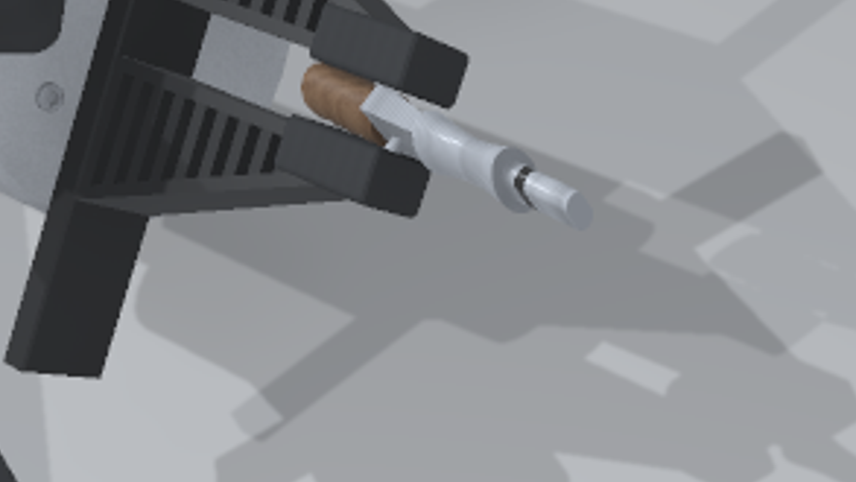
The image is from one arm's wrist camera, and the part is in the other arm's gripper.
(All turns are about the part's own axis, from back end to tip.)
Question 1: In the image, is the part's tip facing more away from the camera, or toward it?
Toward

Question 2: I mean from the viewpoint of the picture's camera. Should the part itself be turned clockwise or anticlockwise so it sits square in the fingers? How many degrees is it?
Anticlockwise, 22 degrees

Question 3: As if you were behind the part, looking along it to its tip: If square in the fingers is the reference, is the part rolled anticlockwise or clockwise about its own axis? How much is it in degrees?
Anticlockwise, 22 degrees

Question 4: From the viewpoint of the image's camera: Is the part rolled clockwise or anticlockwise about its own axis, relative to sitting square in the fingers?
Clockwise

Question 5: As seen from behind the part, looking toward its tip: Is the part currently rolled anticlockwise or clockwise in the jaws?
Anticlockwise
